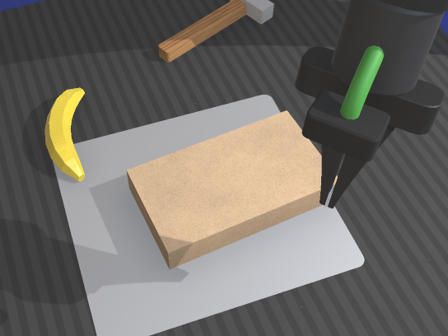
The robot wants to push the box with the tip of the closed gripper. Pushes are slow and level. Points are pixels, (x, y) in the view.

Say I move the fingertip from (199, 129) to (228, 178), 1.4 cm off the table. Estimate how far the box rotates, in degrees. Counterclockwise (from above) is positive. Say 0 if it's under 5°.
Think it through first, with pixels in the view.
In the view, it goes mostly down.
The center of mass is at (231, 184).
The push's line passes through the center of mass.
Pushing down, through the center of mass, slides it with almost no turn.
Answer: 0
